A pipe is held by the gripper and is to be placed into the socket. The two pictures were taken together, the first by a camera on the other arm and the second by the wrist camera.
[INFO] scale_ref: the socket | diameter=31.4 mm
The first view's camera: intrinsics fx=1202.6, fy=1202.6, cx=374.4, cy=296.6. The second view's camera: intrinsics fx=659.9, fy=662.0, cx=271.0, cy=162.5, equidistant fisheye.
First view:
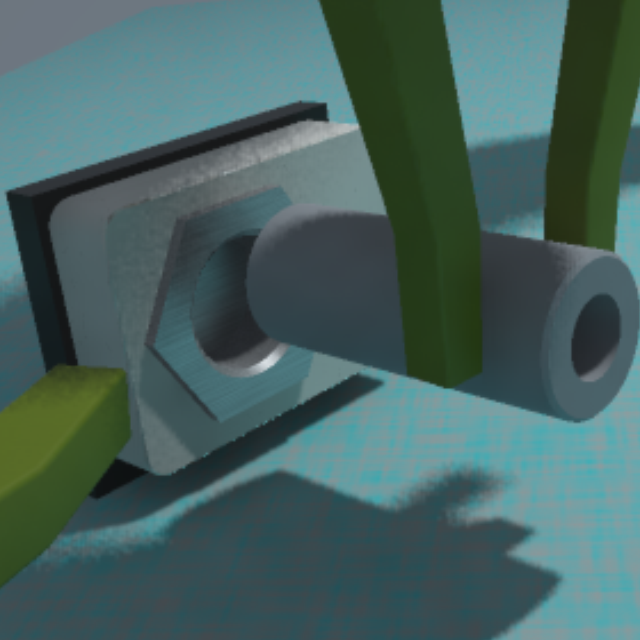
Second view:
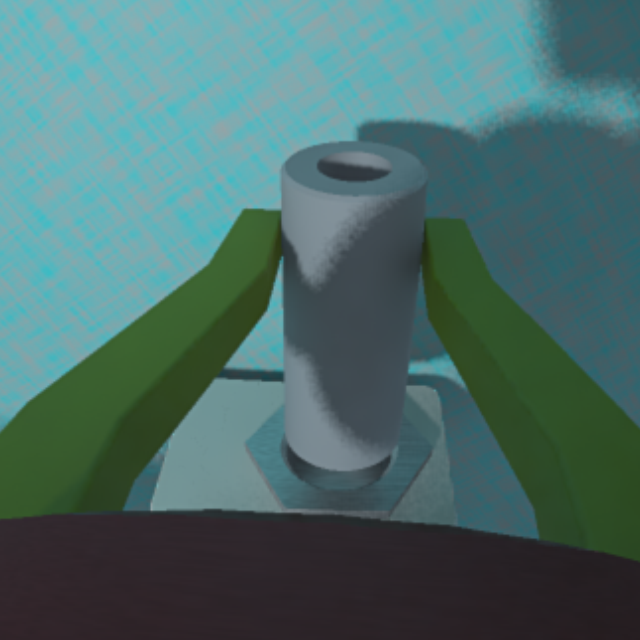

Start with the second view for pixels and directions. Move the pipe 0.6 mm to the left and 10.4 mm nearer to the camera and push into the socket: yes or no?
No. That move goes the wrong way. Shift the pipe 0.6 mm to the left and 10.4 mm further from the camera. Then push it straight in.
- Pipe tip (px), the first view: [299, 273]
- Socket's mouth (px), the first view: [250, 303]
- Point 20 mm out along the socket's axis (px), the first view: [311, 318]
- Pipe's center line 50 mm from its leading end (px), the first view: [483, 313]
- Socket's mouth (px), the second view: [339, 446]
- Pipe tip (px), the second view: [342, 427]
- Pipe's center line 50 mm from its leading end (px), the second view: [350, 269]
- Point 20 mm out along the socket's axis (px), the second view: [342, 398]
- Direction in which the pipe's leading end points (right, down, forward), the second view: [0.02, 0.92, 0.39]
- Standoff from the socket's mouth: 18.7 mm
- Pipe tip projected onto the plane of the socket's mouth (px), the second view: [339, 472]
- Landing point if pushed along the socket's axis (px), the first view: [243, 261]

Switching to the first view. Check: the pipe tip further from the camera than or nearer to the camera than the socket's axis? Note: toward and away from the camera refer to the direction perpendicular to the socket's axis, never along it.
Nearer

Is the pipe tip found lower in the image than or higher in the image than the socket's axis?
Higher
